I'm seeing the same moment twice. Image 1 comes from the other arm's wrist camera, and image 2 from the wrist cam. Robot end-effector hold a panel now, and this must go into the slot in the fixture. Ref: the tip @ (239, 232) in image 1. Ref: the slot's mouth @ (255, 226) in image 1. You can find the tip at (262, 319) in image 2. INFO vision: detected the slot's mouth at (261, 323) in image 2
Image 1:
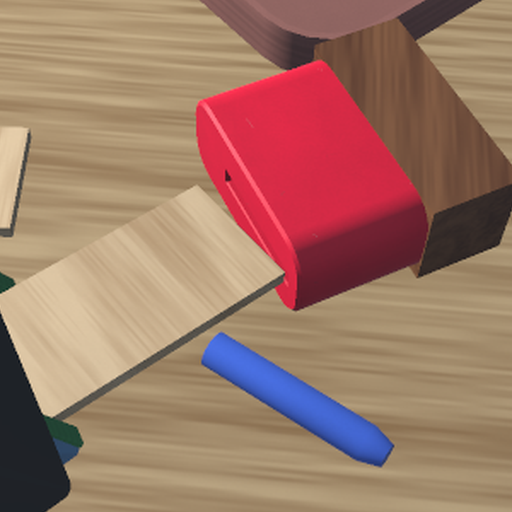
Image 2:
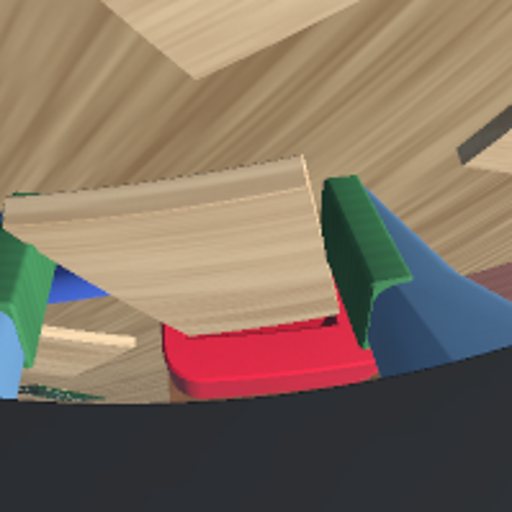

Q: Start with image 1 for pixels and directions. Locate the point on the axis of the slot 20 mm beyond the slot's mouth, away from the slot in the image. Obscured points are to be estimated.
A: (189, 251)
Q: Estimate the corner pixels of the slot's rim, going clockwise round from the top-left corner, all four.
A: (226, 170), (287, 274), (286, 284), (226, 182)
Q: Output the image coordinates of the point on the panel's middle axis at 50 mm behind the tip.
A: (88, 321)
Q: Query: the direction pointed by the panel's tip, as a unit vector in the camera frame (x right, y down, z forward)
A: [0.78, -0.49, 0.40]
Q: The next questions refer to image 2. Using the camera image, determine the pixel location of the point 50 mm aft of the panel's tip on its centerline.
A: (220, 277)
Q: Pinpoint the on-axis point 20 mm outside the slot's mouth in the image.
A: (268, 303)
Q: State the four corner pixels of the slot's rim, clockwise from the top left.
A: (185, 319), (333, 306), (336, 323), (185, 336)
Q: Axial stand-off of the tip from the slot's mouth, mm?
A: 4.8 mm
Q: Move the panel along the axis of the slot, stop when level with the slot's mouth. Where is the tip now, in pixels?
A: (261, 323)
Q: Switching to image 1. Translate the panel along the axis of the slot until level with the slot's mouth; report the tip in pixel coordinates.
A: (255, 226)
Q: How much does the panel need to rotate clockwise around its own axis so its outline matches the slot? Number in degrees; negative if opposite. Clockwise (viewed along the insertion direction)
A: 1
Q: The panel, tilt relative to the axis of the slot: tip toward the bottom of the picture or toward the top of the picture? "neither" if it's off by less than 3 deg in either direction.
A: up
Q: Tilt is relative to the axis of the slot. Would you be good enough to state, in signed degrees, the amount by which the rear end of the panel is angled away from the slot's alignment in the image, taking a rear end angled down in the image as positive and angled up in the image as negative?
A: +9°
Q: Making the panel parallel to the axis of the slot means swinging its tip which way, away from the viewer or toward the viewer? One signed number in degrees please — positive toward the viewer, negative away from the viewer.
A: 11
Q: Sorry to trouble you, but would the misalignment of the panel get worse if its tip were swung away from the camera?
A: Yes
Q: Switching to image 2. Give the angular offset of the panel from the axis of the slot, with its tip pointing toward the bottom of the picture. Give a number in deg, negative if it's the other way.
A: -5
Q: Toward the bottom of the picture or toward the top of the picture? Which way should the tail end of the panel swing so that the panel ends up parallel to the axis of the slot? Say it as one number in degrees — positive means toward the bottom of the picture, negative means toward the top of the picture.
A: -5
